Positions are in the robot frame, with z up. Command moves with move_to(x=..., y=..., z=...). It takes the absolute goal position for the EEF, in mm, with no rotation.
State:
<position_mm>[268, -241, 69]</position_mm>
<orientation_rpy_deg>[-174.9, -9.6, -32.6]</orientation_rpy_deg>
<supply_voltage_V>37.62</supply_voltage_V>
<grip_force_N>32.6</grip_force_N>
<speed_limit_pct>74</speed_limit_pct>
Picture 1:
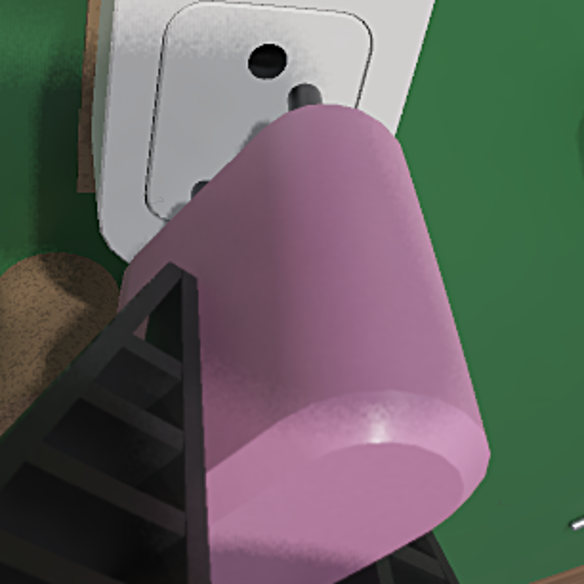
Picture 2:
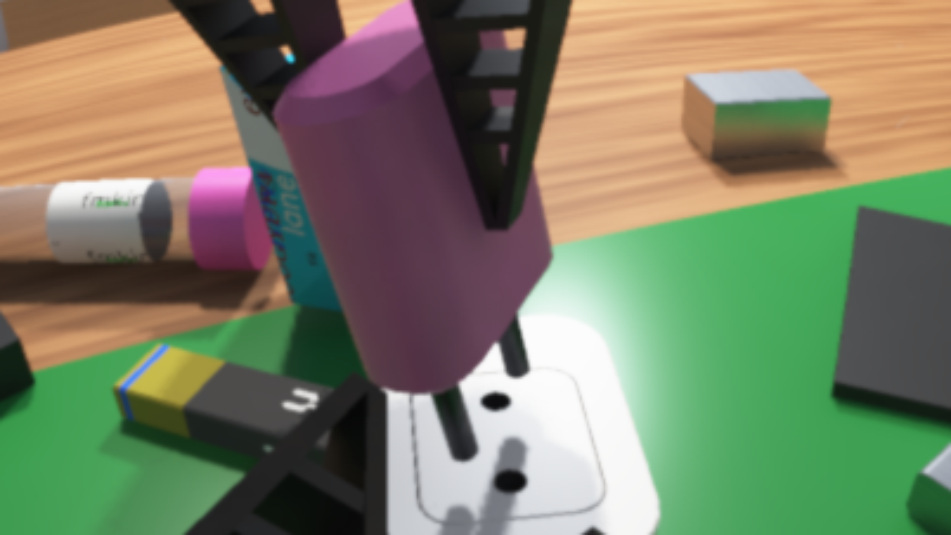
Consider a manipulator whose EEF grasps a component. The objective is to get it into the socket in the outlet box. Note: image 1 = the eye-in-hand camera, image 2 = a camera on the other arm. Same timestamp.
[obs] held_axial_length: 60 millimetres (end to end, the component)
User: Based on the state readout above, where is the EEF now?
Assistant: [268, -241, 69]

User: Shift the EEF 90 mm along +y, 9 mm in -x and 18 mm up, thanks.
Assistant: move_to(x=259, y=-151, z=87)

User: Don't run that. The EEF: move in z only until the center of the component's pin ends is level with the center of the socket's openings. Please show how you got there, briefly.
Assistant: Now at [268, -241, 69]
Move by [0, 0, -6]
x: 268 + 0 = 268
y: -241 + 0 = -241
z: 69 - 6 = 63
So: move_to(x=268, y=-241, z=63)
